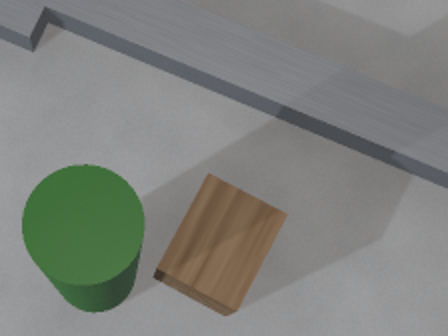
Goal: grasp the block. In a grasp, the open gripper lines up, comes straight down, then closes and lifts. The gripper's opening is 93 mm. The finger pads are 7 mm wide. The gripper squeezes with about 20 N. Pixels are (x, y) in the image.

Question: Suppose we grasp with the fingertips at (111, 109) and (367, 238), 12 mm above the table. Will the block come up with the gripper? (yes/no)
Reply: no
